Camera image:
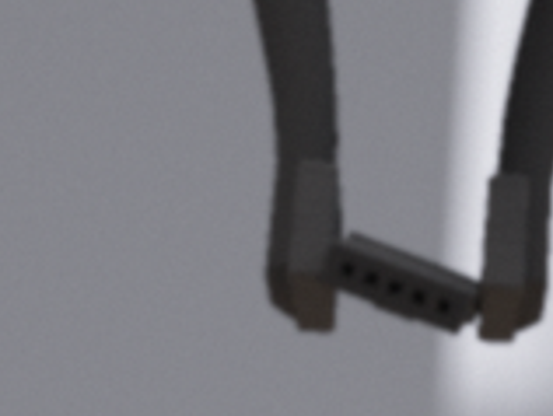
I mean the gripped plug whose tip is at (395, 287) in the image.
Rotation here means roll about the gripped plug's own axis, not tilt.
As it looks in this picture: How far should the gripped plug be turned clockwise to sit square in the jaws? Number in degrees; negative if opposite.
-17.2

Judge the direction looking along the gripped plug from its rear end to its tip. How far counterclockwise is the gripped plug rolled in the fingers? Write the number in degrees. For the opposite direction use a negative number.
17.2

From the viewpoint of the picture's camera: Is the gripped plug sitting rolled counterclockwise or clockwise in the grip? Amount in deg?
Clockwise, 17.2°
